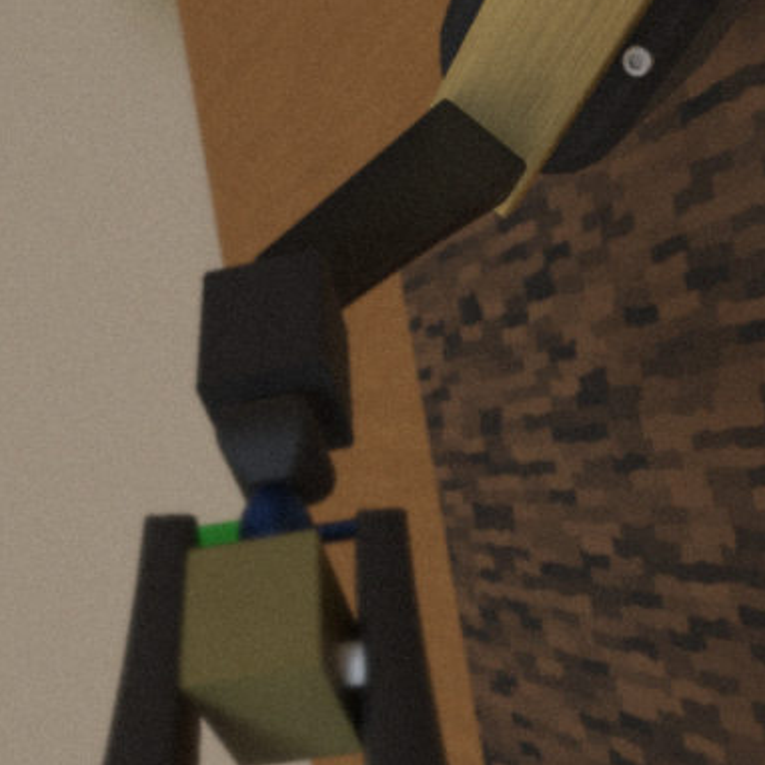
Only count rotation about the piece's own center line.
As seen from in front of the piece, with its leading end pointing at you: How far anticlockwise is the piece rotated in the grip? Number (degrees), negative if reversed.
-13
